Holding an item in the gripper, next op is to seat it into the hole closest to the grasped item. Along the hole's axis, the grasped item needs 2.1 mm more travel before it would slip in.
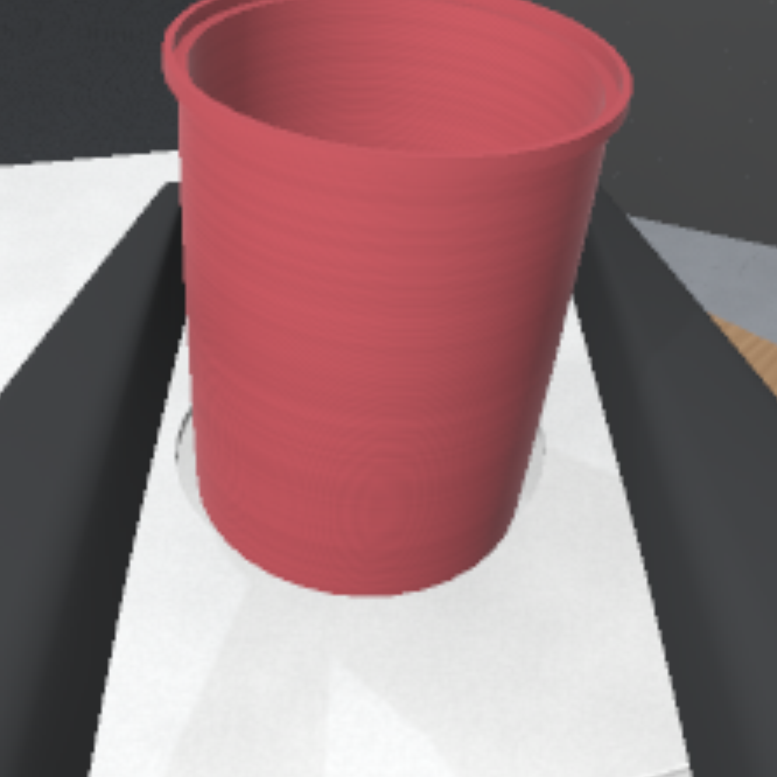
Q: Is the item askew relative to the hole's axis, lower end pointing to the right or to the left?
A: left

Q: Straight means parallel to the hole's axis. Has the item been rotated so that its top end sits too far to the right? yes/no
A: yes

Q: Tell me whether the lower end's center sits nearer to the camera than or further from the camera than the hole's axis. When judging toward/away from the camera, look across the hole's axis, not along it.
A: nearer

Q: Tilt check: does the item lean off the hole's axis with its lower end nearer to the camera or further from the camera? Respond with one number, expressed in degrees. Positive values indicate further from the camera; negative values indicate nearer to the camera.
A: 0

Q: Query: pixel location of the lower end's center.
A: (358, 473)

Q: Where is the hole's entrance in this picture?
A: (359, 439)

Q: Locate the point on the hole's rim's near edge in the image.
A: (364, 578)

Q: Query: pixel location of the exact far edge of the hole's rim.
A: (356, 330)

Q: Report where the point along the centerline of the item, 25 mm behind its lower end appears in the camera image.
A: (372, 330)

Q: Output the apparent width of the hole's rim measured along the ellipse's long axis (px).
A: 368

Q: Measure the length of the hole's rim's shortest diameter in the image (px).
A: 247
